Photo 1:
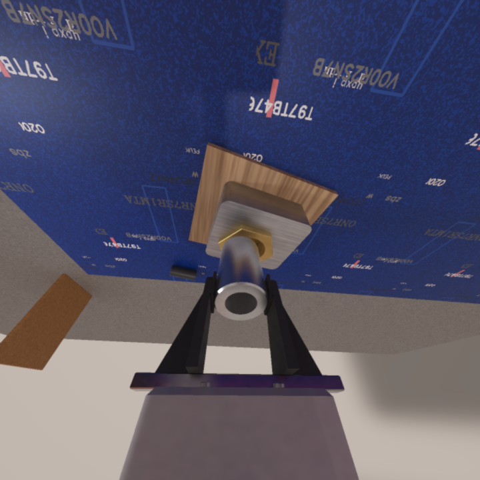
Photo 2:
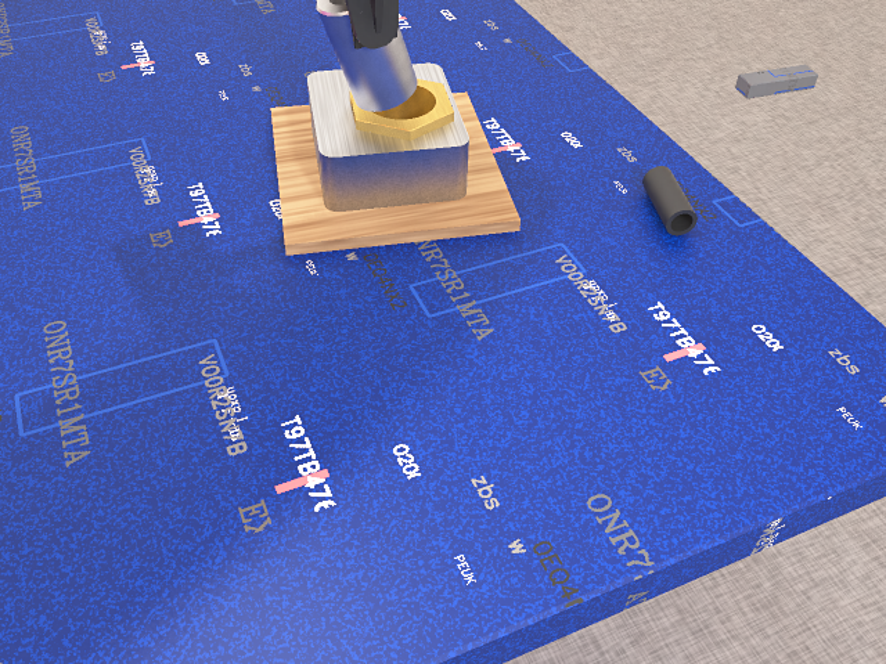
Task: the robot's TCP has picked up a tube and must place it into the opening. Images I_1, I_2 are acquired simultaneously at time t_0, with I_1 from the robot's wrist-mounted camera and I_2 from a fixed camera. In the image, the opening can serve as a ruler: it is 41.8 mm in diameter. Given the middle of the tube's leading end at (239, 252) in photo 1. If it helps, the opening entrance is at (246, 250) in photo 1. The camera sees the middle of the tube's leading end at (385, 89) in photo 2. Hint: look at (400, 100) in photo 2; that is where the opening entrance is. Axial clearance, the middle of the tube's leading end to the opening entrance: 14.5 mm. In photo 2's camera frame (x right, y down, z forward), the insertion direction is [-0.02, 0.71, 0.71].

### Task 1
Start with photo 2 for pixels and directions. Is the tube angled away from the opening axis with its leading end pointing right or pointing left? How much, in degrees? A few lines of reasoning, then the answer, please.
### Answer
Leading end at (385, 89)
20 mm back along its center line: (374, 60)
If it were straight, that would be at (384, 57)
The difference has a component of 10.2 px left
At about 1.81 px/mm, that's 10.2 / 1.81 = 5.6 mm
Its tail end leans asin(5.6 / 20) = 16° that way, so its leading end points right
So: right, 16 degrees
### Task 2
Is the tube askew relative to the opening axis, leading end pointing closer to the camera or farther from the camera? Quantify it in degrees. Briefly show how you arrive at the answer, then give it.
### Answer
Leading end at (385, 89)
20 mm back along its center line: (374, 60)
If it were straight, that would be at (384, 57)
The difference has a component of 1.9 px closer to the camera
At about 0.87 px/mm, that's 1.9 / 0.87 = 2.2 mm
Its tail end leans asin(2.2 / 20) = 6° that way, so its leading end points farther from the camera
So: farther, 6 degrees
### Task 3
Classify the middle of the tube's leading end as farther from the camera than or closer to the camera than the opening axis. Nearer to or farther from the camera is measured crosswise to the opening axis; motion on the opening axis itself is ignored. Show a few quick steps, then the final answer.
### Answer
Photo 2: leading end at (385, 89), opening at (400, 100)
Photo 1: leading end at (239, 252), opening at (246, 250)
Let g be the gap along the axis, d the offset away from photo 2's camera, and s the offset to the right in photo 2
s ≈ -8.6 mm
In photo 2 it looks 6.1 mm out along the axis: 0.87 g + 0.5 d = 6.1
In photo 1 it looks -6.9 mm across the axis (right is positive): 0.87 d - 0.49 s = -6.9
Solving: g = 14.4 mm, d = -12.8 mm
So: closer
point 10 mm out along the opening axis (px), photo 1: (246, 257)
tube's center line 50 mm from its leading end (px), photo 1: (240, 290)
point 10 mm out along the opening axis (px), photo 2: (400, 85)
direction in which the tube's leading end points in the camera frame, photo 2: [0.26, 0.59, 0.76]
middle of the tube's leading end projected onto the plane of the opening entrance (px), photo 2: (386, 112)
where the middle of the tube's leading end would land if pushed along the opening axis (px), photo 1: (240, 241)
